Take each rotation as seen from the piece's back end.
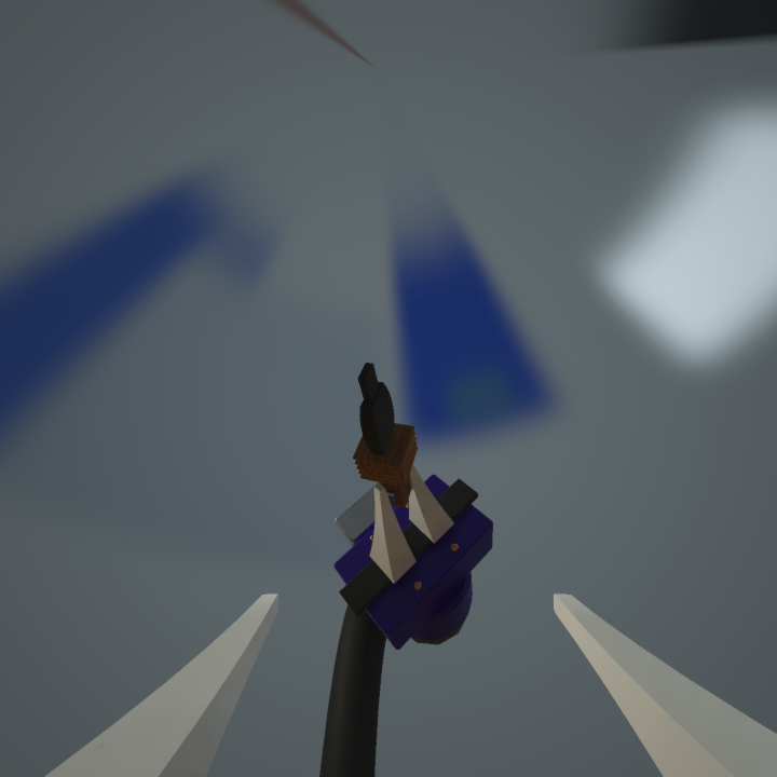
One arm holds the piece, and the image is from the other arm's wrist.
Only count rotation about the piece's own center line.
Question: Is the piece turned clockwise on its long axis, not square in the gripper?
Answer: Yes

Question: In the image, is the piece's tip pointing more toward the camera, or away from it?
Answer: Toward
